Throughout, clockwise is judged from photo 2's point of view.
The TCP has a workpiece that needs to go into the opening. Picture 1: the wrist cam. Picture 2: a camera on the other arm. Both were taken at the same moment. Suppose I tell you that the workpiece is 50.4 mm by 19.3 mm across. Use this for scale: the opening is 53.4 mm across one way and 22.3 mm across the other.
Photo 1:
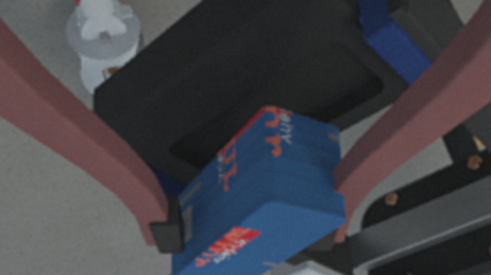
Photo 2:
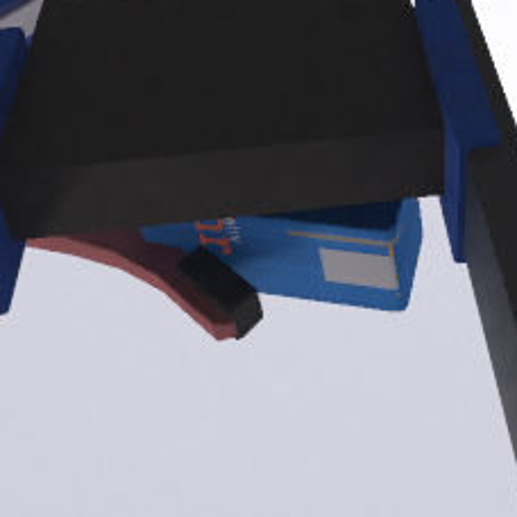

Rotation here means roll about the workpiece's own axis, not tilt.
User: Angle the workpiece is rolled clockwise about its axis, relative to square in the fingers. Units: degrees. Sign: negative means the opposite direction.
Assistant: -29
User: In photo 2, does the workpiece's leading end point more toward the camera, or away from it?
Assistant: Toward
